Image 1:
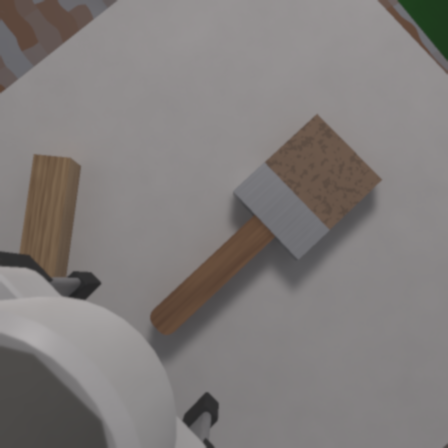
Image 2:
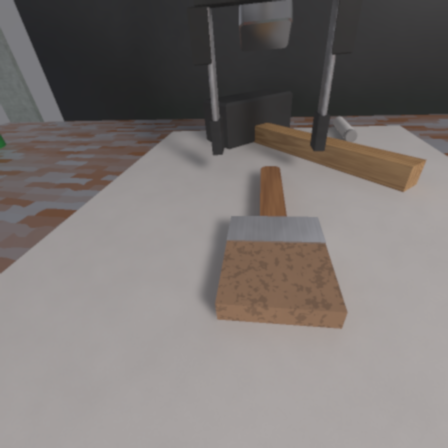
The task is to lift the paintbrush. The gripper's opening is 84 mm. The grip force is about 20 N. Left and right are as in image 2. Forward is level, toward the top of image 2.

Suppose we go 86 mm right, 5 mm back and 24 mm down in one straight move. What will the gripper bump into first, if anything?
The mallet
